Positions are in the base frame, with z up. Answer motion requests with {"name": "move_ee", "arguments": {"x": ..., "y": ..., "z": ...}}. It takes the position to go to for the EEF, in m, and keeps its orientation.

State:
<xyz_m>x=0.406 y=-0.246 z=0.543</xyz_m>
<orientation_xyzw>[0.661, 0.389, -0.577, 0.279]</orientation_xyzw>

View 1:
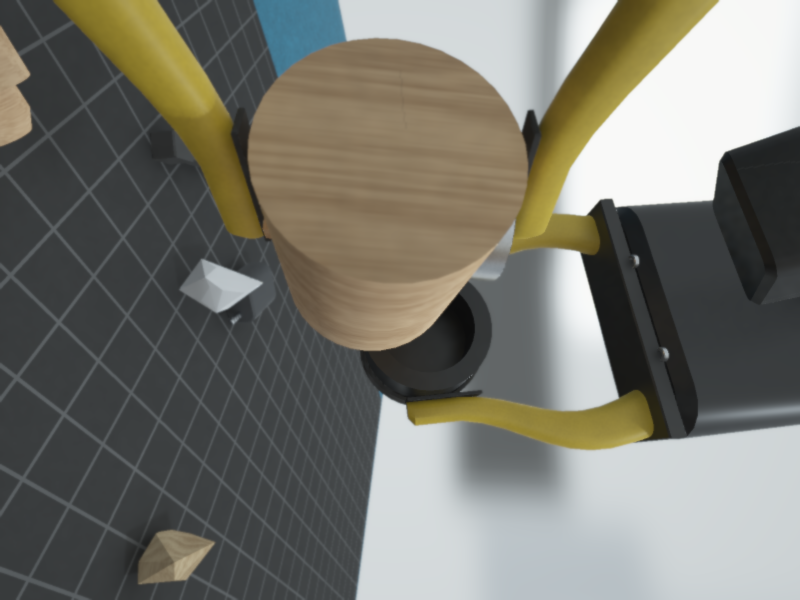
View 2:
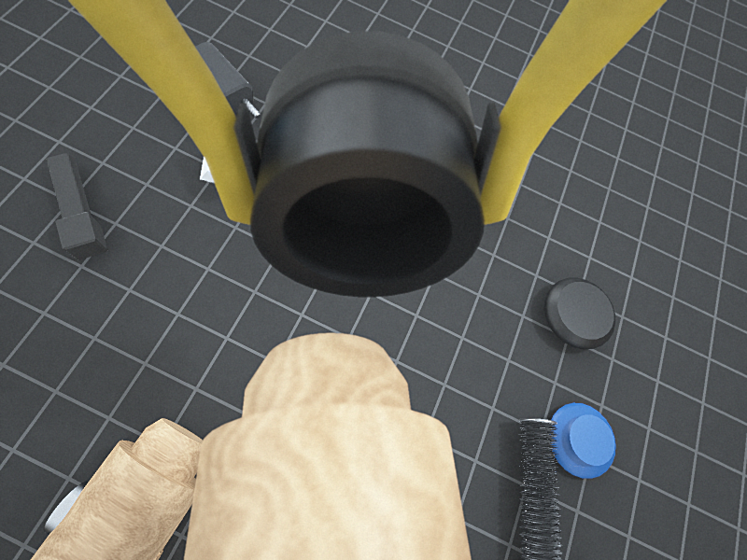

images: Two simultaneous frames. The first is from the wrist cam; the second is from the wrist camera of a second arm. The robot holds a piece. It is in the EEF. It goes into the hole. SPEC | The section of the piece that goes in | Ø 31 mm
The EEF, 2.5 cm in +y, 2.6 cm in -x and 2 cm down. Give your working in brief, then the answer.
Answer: Now at x=0.406 y=-0.246 z=0.543
Move by x=-0.026 y=0.025 z=-0.020
x: 0.406 - 0.026 = 0.380
y: -0.246 + 0.025 = -0.221
z: 0.543 - 0.020 = 0.523
Final answer: {"name": "move_ee", "arguments": {"x": 0.380, "y": -0.221, "z": 0.523}}
